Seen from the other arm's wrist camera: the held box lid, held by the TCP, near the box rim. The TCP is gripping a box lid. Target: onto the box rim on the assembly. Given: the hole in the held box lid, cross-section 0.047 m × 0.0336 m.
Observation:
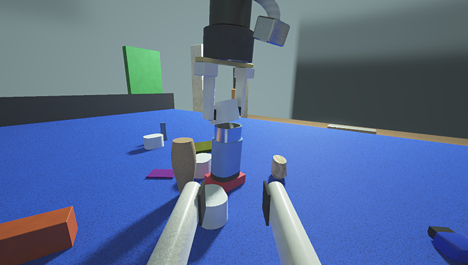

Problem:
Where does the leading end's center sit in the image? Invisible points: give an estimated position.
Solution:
[225, 121]
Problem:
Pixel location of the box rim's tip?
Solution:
[228, 125]
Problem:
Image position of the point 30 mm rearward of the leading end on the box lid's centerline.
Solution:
[221, 102]
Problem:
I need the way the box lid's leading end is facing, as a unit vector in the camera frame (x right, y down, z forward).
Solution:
[0.20, 0.97, 0.15]
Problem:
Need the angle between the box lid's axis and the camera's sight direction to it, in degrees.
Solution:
85 deg
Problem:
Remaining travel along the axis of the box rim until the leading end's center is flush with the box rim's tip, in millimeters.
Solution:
6 mm
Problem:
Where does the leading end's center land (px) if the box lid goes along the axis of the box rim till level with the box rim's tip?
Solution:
[225, 125]
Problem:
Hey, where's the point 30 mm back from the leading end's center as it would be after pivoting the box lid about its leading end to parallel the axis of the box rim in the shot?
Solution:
[226, 102]
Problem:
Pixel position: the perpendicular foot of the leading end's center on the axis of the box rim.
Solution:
[228, 121]
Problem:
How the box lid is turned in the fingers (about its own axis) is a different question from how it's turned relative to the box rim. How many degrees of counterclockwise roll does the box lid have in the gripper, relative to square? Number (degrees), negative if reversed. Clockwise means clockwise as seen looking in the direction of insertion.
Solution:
-1
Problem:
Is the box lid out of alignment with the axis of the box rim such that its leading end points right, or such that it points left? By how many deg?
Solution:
right, 15 deg
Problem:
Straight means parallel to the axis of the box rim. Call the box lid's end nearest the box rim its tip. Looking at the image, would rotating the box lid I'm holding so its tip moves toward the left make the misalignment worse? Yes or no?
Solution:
No
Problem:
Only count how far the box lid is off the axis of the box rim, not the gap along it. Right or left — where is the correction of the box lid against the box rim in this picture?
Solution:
Right
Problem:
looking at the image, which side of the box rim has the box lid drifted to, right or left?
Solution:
left
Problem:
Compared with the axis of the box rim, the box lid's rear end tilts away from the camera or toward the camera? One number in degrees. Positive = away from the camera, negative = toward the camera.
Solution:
9
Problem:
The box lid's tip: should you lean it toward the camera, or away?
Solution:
away
